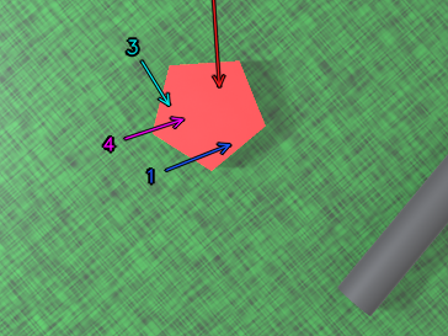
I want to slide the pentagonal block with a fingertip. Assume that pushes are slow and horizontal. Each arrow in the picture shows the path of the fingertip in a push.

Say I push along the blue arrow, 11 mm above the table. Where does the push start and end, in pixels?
From (166, 170) to (229, 144)

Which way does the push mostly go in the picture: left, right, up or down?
right

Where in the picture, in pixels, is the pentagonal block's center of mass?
(206, 110)

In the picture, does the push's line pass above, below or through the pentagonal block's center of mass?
Below it

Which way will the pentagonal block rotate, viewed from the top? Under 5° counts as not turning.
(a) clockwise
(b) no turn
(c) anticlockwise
c
